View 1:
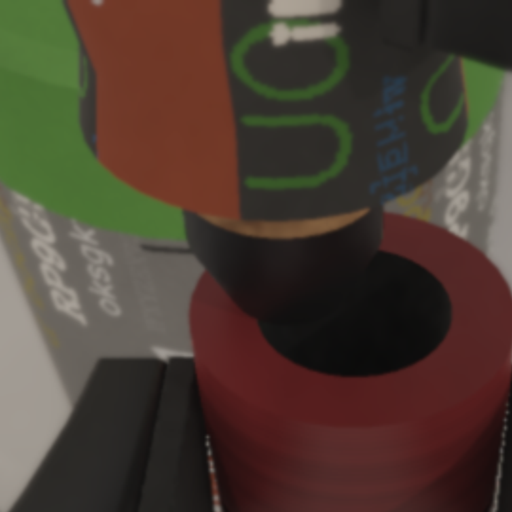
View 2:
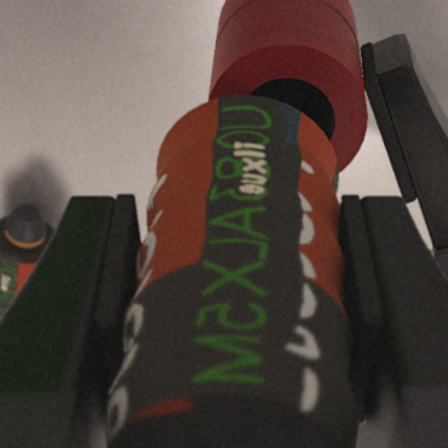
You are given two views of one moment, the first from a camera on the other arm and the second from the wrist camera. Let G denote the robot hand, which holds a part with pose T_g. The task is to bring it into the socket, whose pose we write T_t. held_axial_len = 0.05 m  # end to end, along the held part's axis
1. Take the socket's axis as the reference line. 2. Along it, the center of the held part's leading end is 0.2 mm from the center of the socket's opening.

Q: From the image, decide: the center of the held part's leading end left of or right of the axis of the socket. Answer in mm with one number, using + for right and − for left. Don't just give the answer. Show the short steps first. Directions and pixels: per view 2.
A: Tip at (251, 123), socket at (287, 123)
Gap along the axis ≈ 0.2 mm
Pushed straight in, it lands at (251, 122)
Its miss has a component of 35.6 px left
Scale that way ≈ 8.23 px/mm
Offset = 35.6 / 8.23 = 4.3 mm
Answer: -4.3
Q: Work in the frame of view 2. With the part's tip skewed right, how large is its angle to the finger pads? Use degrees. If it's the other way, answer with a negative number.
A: +3
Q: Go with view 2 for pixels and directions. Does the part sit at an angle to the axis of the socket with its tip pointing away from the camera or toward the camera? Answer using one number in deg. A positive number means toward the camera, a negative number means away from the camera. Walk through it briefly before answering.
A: Tip at (251, 123)
30 mm back along its center line: (241, 292)
If it were straight, that would be at (241, 296)
The difference has a component of 3.6 px toward the camera
At about 7.65 px/mm, that's 3.6 / 7.65 = 0.5 mm
Its rear end leans asin(0.5 / 30) = 1° that way, so its tip points away from the camera
Answer: -1
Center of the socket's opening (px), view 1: (354, 309)
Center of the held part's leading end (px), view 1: (289, 286)
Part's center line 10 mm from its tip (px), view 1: (279, 136)
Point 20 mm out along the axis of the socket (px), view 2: (287, 228)
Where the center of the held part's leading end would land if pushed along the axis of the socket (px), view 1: (289, 289)
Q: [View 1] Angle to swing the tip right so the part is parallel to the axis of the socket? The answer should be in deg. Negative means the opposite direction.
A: 0
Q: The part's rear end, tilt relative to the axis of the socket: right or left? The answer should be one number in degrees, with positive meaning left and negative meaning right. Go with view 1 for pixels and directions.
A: 0
